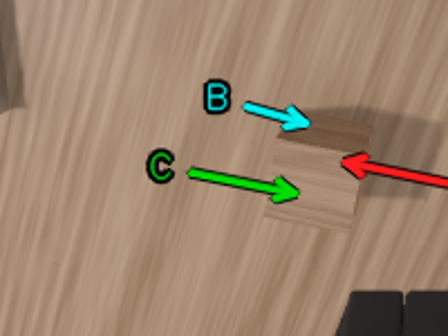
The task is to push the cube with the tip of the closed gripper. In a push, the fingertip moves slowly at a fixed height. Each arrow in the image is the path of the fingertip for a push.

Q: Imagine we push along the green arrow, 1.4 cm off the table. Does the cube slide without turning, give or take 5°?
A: No

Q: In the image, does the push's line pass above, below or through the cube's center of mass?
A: Below it

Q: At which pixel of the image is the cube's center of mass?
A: (321, 169)

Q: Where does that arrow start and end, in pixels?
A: From (191, 172) to (294, 193)
